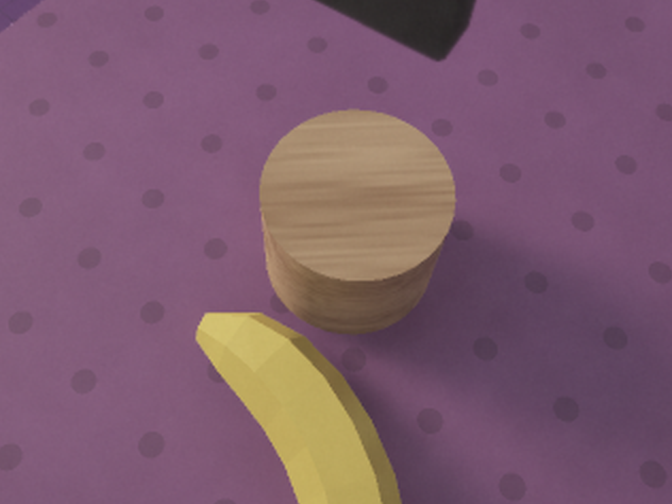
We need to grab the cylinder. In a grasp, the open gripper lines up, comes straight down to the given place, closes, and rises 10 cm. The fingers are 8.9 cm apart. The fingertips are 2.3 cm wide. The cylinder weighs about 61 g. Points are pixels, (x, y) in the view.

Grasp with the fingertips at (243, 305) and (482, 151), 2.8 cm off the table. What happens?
It's held firmly, and lifts cleanly.
